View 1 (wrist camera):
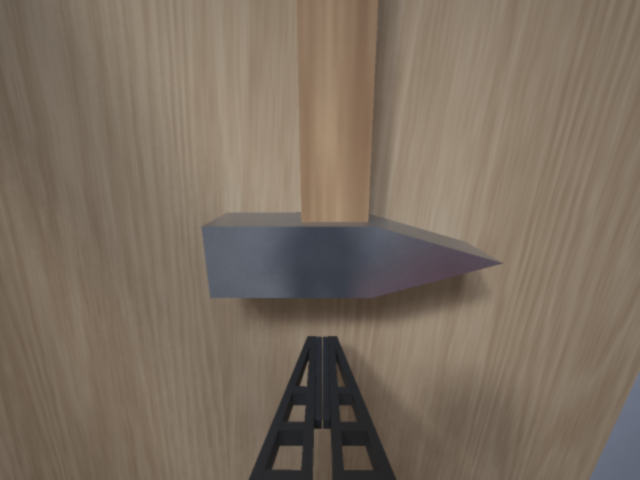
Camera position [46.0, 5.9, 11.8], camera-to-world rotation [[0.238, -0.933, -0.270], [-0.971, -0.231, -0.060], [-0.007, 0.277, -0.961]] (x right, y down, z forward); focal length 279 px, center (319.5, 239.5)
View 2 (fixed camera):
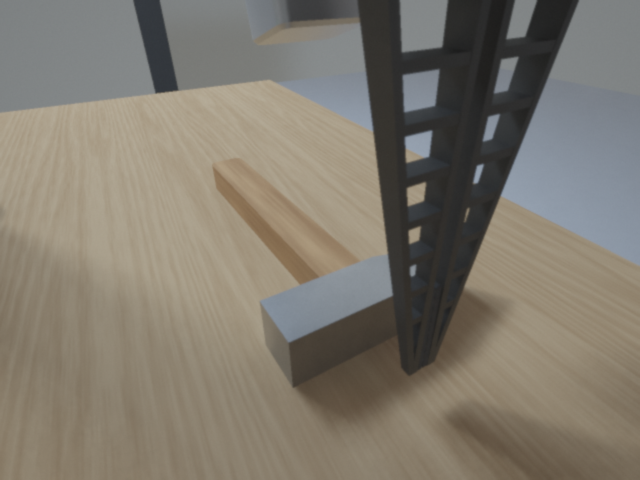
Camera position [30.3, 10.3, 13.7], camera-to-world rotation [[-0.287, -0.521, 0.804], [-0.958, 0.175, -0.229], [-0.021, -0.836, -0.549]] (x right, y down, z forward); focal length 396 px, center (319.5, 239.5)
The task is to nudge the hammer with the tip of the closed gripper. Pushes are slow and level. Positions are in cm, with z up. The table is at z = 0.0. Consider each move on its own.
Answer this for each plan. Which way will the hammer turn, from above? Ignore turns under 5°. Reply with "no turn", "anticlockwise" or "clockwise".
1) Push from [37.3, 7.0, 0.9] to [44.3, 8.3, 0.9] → clockwise
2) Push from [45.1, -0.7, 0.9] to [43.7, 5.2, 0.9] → no turn
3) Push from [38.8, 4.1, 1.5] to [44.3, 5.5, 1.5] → no turn
